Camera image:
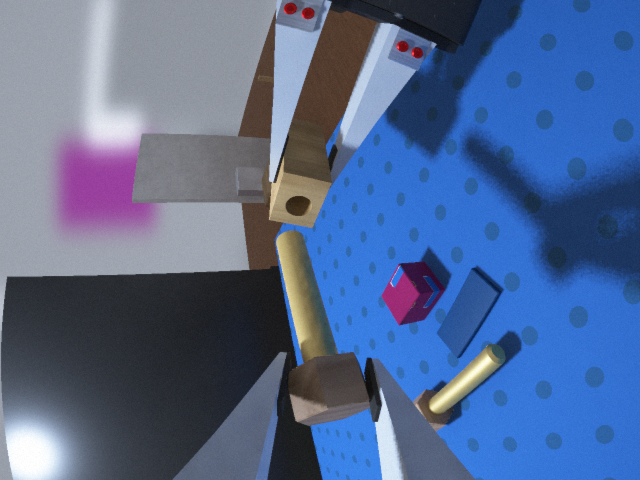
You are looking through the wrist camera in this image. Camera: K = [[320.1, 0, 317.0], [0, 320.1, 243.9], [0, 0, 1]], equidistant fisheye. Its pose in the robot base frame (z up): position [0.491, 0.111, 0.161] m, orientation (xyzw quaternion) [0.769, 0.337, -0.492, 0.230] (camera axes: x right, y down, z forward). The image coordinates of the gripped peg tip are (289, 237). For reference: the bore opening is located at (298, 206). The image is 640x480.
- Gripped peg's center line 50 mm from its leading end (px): (312, 326)
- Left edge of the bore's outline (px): (285, 206)
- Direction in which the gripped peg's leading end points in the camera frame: [-0.24, -0.73, 0.64]
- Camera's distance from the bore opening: 17.5 cm
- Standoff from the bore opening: 23.1 mm
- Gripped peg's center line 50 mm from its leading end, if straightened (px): (290, 327)
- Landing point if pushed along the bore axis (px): (289, 207)
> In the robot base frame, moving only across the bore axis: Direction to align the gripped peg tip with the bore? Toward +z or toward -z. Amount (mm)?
-z, 4.6 mm
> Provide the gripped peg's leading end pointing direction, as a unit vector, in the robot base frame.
[-1.00, -0.02, -0.06]
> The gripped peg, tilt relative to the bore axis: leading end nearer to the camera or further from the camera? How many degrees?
Nearer, 1 deg
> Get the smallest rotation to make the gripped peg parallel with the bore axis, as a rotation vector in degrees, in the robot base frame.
[0, -10, -1]
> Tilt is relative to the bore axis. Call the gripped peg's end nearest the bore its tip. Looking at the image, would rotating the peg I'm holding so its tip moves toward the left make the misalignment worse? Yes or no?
Yes
